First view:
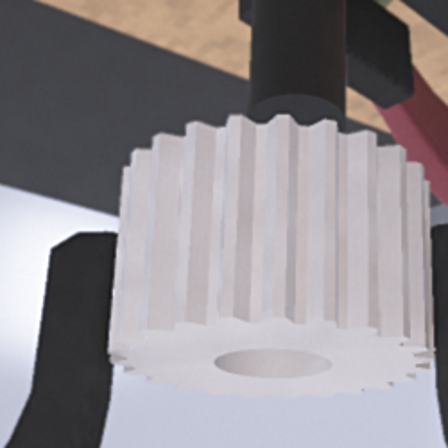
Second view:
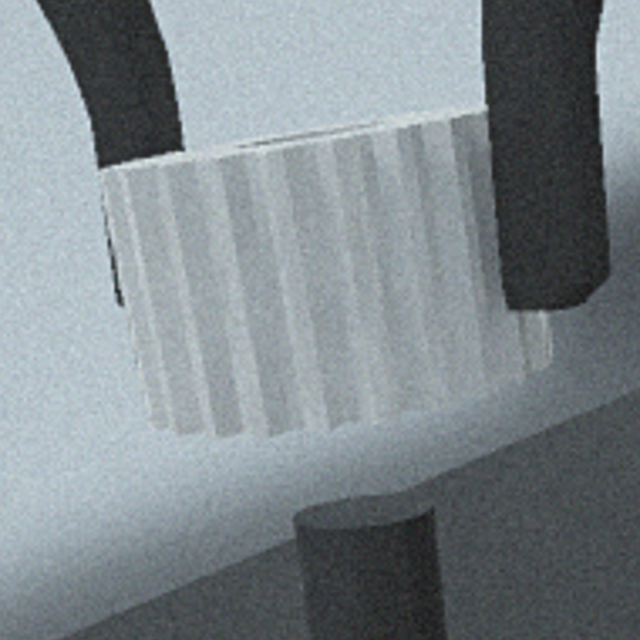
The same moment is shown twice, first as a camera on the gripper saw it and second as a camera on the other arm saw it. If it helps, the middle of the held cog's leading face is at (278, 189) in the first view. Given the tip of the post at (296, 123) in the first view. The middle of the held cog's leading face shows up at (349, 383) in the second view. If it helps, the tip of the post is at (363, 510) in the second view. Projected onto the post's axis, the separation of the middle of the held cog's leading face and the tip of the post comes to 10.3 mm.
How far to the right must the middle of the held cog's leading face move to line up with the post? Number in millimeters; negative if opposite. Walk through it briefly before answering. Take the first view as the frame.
Leading end at (278, 189), post at (296, 123)
Gap along the axis ≈ 10.3 mm
Pushed straight on, it lands at (280, 112)
Its miss has a component of 16.9 px to the left
Scale that way ≈ 8.47 px/mm
Offset = 16.9 / 8.47 = 2.0 mm
=> 2.0
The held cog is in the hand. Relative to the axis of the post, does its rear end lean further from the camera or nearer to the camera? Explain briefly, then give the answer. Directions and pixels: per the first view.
Leading end at (278, 189)
20 mm back along its center line: (273, 361)
If it were straight, that would be at (273, 357)
The difference has a component of 4.4 px further from the camera
At about 3.06 px/mm, that's 4.4 / 3.06 = 1.4 mm
Its rear end leans asin(1.4 / 20) = 4° that way, so its leading end points nearer to the camera
=> Further
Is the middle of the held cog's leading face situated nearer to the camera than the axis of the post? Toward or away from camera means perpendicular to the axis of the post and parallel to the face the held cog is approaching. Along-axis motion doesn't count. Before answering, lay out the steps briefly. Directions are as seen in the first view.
The first view: leading end at (278, 189), post at (296, 123)
The second view: leading end at (349, 383), post at (363, 510)
Let g be the gap along the axis, d the offset away from the first view's camera, and s the offset to the right in the first view
s ≈ -2.0 mm
In the first view it looks 7.5 mm out along the axis: 0.84 g + 0.55 d + 0.01 s = 7.5
In the second view it looks 10.6 mm out along the axis: 0.98 g - 0.15 d - 0.16 s = 10.6
Solving: g = 10.2 mm, d = -1.9 mm
=> Yes
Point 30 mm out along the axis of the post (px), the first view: (292, 361)
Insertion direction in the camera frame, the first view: [-0.01, -0.92, 0.39]
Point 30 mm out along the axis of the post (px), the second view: (321, 140)
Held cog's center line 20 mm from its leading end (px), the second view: (309, 139)
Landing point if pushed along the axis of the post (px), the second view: (362, 503)
